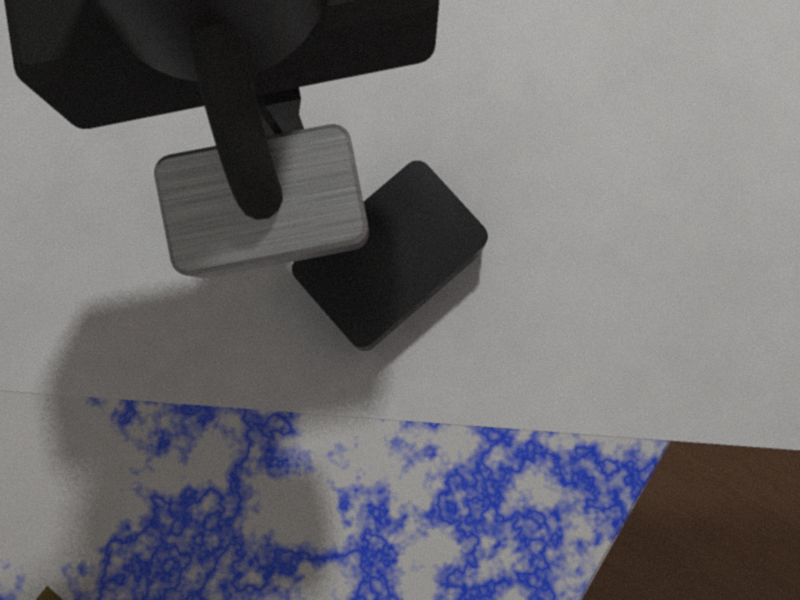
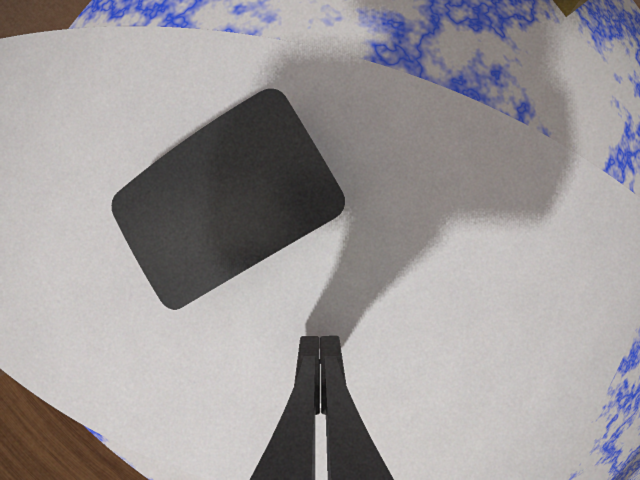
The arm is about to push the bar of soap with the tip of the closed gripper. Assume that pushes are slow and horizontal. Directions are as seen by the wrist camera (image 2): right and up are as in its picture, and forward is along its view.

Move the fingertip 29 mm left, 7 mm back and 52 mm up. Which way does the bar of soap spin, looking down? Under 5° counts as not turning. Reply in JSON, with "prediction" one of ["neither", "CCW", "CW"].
{"prediction": "neither"}
